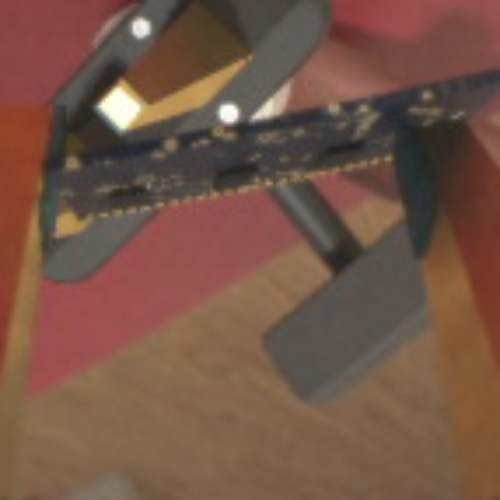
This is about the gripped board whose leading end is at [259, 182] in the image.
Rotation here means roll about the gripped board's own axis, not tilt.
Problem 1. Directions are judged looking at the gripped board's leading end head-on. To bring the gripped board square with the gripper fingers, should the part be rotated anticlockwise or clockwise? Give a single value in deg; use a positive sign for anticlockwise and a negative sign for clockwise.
13

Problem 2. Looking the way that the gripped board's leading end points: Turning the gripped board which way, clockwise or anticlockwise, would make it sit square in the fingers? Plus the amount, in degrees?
Clockwise, 13 degrees
